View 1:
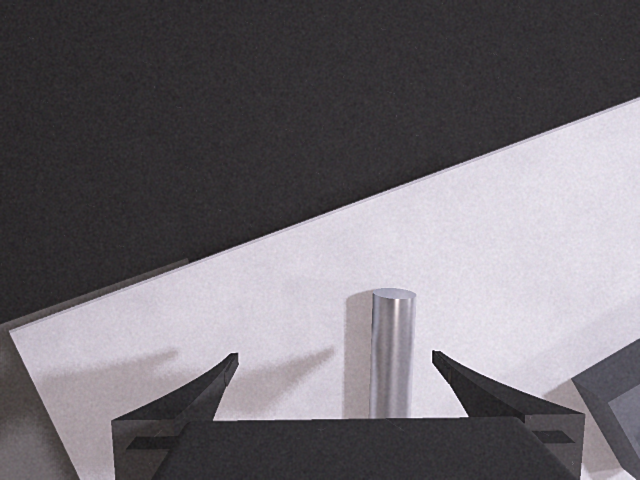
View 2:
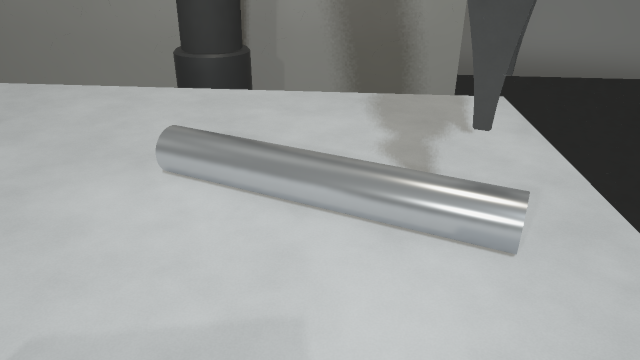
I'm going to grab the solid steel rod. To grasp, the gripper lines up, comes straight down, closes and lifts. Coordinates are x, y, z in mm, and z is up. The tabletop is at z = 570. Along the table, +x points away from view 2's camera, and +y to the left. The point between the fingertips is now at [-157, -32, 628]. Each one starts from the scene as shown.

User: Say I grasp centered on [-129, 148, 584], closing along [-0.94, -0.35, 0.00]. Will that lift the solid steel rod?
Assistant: No

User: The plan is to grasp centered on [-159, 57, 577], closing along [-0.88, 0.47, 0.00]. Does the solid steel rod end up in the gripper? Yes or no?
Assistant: Yes

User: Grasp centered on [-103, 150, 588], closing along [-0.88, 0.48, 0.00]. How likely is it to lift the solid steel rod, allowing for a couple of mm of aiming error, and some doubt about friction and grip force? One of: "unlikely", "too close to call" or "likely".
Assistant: unlikely
